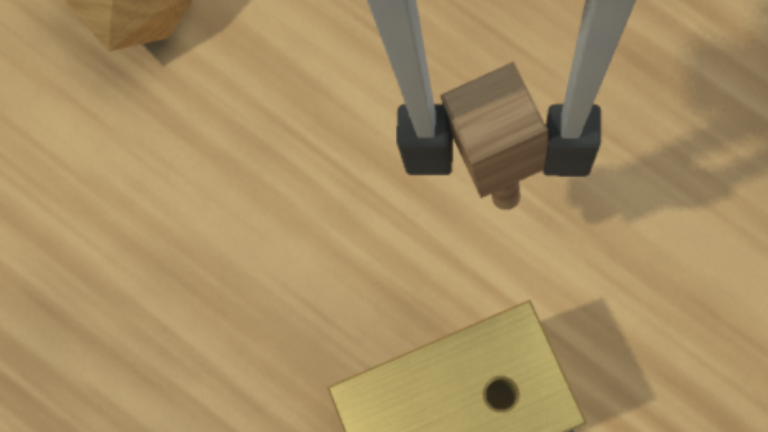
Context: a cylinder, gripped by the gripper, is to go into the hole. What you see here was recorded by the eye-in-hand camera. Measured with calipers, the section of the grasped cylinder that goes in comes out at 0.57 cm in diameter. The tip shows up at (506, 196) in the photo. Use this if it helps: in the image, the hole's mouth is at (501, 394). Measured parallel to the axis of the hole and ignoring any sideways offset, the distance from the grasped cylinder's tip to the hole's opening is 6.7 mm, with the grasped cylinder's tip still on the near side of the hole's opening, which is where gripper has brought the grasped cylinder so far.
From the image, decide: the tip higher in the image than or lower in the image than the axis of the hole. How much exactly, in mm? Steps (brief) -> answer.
Tip at (506, 196), hole at (501, 394)
Gap along the axis ≈ 6.7 mm
Pushed straight in, it lands at (505, 206)
Its miss has a component of 187.6 px toward the top of the picture
Scale that way ≈ 4.81 px/mm
Offset = 187.6 / 4.81 = 39.0 mm
=> Higher, 39.0 mm
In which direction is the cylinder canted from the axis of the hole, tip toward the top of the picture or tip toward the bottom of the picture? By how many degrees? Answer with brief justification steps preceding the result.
Tip at (506, 196)
30 mm back along its center line: (497, 141)
If it were straight, that would be at (509, 141)
The difference has a component of 0.2 px toward the top of the picture
At about 5.73 px/mm, that's 0.2 / 5.73 = 0.0 mm
Its tail end leans asin(0.0 / 30) = 0° that way
=> 0°
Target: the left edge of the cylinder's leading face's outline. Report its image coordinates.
(492, 197)
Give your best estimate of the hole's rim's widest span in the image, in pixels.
31 px
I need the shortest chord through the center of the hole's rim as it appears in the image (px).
30 px
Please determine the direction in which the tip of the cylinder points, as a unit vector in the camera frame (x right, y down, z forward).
[0.14, 0.20, 0.97]
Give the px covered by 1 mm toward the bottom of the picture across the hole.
5.0
